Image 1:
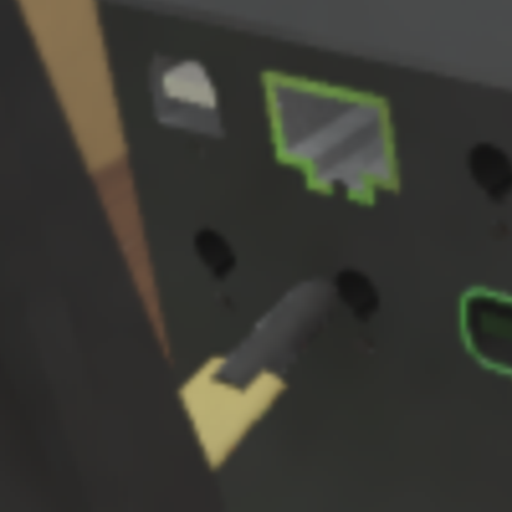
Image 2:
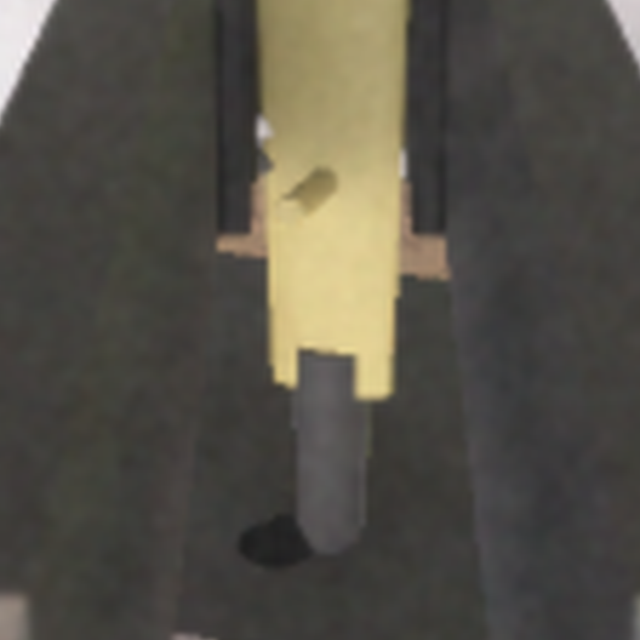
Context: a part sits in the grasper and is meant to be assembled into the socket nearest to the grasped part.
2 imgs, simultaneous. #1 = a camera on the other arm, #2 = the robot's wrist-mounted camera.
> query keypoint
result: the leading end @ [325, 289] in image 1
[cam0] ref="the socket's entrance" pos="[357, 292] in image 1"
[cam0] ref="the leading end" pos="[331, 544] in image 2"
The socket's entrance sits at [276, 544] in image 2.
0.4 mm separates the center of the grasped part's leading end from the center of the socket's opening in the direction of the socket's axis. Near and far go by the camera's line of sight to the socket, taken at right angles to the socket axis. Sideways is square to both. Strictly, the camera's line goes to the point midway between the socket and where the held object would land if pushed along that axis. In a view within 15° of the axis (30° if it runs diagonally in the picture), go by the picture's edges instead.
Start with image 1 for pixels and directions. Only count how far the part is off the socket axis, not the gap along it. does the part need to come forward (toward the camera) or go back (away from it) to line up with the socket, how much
forward, 3.1 mm
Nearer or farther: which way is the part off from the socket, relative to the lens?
Farther
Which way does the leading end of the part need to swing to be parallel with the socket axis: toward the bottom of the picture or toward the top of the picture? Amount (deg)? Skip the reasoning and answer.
Down, 9°
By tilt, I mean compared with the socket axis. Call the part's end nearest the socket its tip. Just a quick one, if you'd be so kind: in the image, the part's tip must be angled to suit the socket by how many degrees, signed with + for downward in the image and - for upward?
+9°
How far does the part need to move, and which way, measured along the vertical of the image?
2.1 mm toward the bottom
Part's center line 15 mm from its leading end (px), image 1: [229, 393]
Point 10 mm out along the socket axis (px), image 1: [288, 345]
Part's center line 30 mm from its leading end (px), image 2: [332, 129]
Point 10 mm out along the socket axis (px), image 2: [275, 428]
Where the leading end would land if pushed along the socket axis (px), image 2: [331, 548]
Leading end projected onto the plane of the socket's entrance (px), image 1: [327, 287]
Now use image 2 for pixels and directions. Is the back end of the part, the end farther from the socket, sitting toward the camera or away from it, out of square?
Away from it
